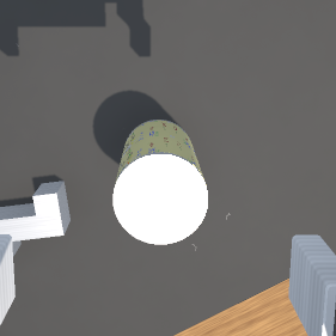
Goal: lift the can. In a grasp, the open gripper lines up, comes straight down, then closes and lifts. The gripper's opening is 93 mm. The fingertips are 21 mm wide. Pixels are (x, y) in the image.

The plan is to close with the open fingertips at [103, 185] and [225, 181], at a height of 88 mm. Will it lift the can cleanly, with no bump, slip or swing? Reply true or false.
true
